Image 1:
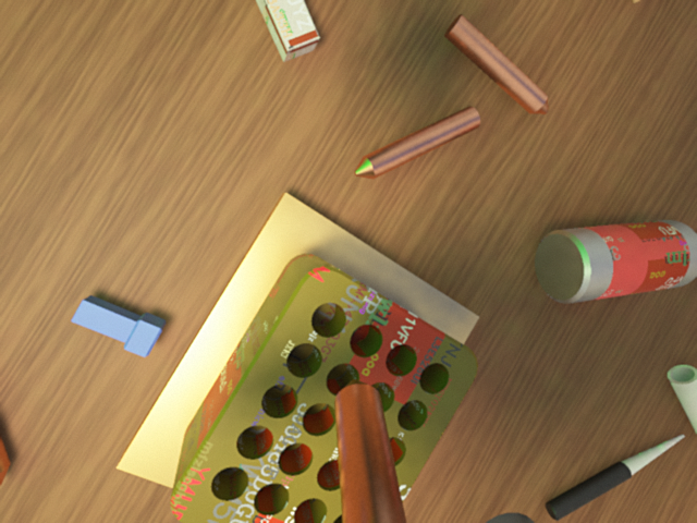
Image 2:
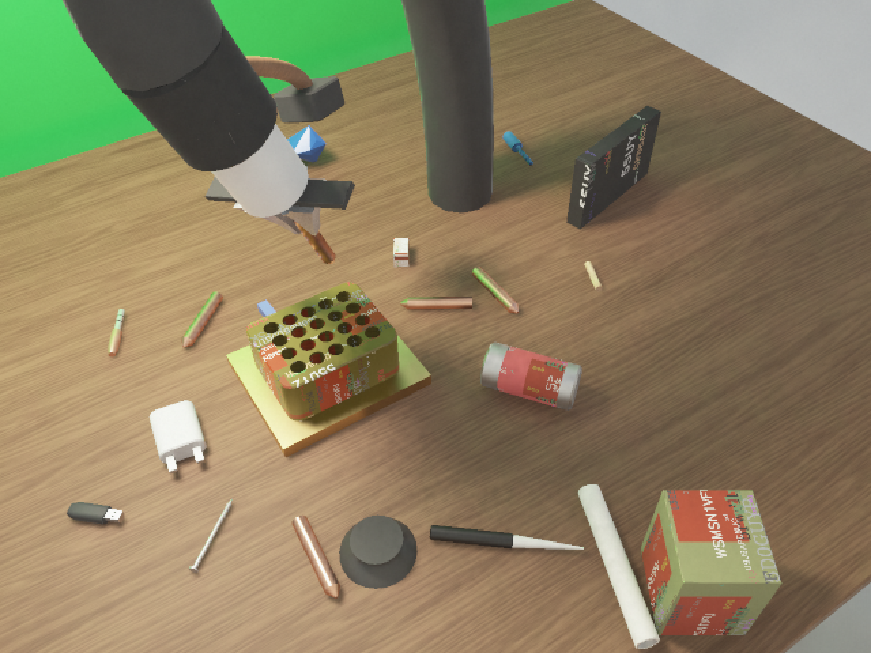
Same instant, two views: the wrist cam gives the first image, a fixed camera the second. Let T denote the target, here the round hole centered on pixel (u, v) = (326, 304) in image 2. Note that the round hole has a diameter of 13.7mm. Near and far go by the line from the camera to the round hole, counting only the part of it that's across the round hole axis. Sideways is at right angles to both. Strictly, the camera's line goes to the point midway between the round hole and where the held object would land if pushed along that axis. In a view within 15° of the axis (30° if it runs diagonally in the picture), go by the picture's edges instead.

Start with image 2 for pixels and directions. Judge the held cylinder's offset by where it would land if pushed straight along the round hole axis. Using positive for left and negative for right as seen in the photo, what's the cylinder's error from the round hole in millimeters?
-11 mm
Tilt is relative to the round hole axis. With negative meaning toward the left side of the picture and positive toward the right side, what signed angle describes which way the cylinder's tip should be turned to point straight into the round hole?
-19°
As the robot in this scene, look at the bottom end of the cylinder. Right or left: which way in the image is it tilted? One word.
right
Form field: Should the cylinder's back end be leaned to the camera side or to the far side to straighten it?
The back end should be leaned 9° to the far side.
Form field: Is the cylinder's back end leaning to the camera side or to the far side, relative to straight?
The back end leans 9° to the camera side.
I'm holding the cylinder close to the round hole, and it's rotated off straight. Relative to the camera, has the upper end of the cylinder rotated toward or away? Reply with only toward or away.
toward
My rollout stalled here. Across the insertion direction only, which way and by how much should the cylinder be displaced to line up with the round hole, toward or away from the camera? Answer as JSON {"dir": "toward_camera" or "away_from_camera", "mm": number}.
{"dir": "toward_camera", "mm": 3}
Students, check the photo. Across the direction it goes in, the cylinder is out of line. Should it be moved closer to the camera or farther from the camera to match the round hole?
Closer
